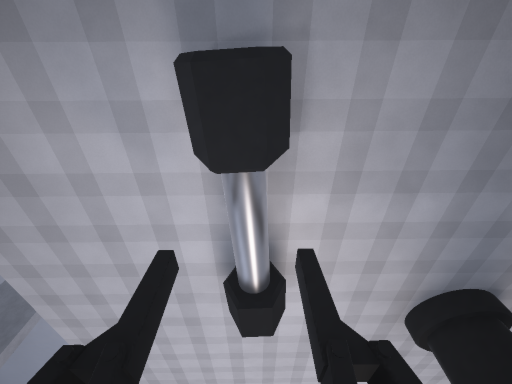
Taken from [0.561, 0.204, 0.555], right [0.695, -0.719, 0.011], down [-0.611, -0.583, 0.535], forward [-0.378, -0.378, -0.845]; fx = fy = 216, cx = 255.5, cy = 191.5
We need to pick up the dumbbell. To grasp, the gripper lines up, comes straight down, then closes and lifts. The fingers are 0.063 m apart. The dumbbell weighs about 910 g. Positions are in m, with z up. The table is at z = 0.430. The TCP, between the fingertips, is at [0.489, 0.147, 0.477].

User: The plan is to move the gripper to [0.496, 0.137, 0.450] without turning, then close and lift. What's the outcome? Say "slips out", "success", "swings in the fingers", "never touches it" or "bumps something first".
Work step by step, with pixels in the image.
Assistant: Open fingertips: [210, 228] and [309, 227]
Their height above the table: 0.020 m
Way in: clear.
The fingers overlap it by 0.013 m from their tips.
Width at the pads: 0.024 m
Once gripped, the pads press on it head-on.
Weight: about 910 g
Center of mass: [249, 229], 0.001 m horizontally from the middle of where it's gripped
The pads can hold that.
Answer: success
